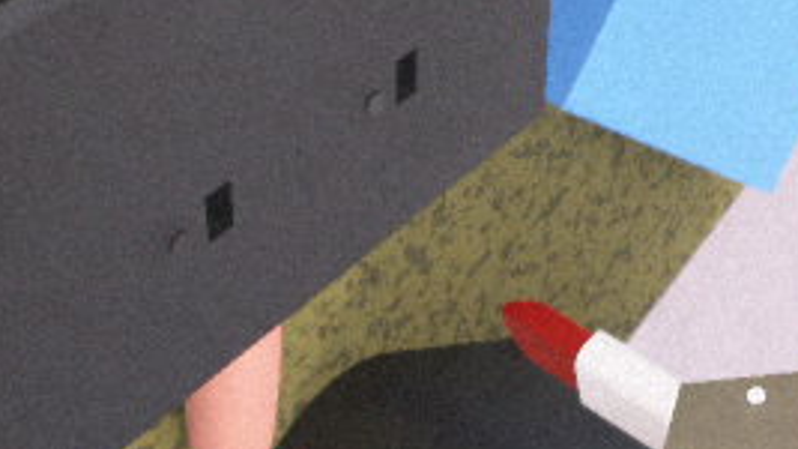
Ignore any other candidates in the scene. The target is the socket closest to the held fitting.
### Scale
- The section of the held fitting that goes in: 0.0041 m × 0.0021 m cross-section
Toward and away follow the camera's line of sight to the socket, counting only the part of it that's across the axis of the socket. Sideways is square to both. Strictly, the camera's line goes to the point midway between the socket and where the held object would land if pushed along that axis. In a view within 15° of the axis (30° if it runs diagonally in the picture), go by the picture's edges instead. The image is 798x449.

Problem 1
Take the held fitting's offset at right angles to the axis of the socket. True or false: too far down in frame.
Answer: False

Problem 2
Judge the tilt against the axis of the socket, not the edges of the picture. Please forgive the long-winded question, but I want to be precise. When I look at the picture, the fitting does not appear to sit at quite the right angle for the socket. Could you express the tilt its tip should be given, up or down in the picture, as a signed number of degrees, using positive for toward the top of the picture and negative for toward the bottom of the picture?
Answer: -2°

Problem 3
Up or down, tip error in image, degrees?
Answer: Up 2°

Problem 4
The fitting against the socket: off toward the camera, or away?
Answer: toward the camera

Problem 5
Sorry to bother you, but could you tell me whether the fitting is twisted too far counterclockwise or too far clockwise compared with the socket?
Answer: Counterclockwise

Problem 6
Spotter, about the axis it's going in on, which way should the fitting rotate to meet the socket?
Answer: Clockwise

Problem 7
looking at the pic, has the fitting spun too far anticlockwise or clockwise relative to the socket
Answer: anticlockwise
